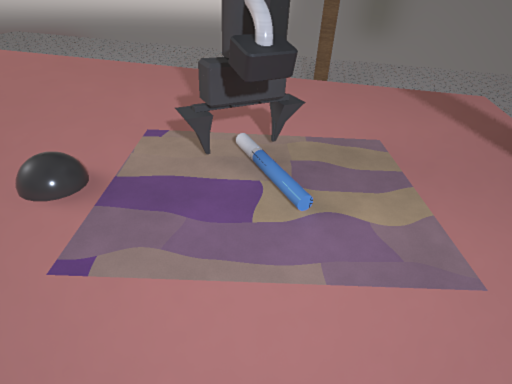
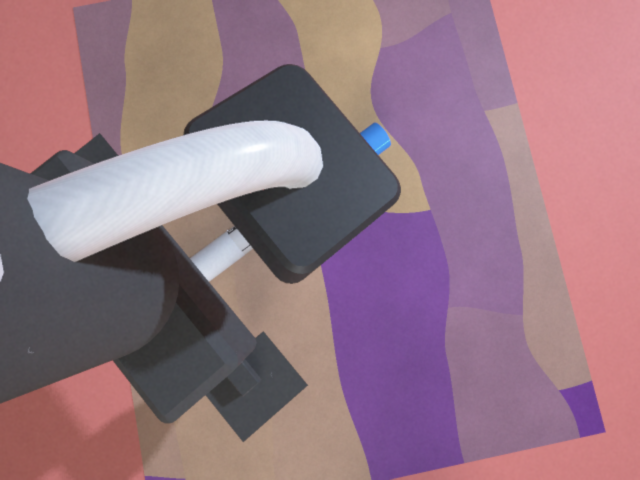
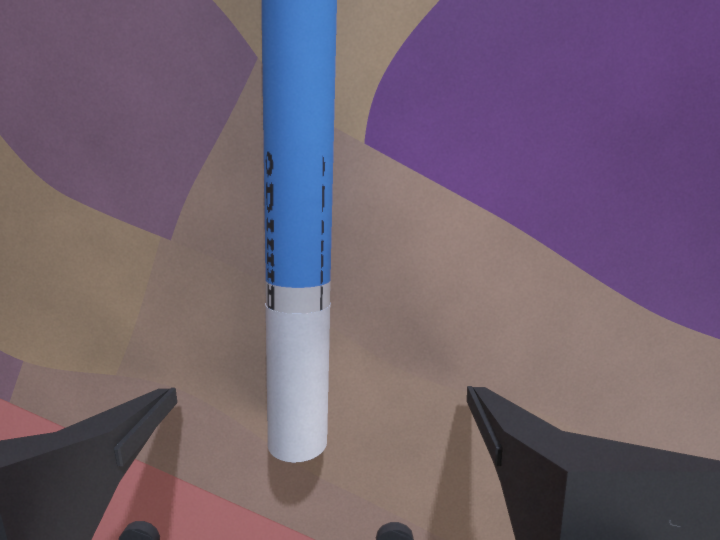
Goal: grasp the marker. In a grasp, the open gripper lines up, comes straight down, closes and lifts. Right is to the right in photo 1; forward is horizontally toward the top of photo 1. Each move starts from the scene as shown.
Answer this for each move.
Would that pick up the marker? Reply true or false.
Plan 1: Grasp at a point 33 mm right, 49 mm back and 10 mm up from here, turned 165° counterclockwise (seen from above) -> false
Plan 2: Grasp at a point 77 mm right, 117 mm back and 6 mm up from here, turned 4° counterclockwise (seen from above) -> false
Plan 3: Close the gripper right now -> true
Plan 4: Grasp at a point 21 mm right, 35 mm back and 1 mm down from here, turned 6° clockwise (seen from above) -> true
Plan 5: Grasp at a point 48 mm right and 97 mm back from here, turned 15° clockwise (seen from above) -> true
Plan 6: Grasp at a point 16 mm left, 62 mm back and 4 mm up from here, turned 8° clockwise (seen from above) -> false
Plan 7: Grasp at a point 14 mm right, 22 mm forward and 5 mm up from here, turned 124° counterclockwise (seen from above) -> false
